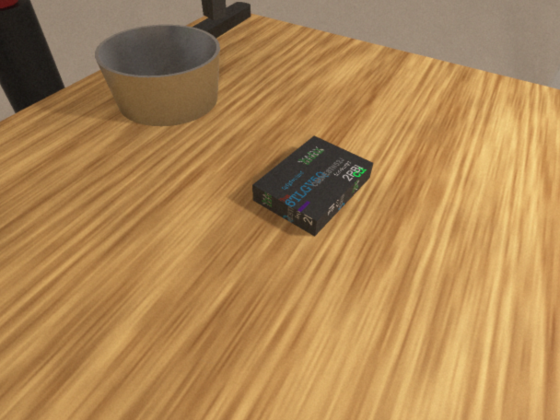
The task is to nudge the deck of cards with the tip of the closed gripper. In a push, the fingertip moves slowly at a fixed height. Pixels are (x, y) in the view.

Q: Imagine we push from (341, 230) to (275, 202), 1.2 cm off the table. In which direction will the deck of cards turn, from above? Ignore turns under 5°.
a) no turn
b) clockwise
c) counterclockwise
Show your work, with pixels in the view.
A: In the view, it goes mostly left.
The center of mass is at (314, 181).
The push's line passes below the center of mass.
Pushing left, below the center of mass, turns it clockwise.
Answer: b
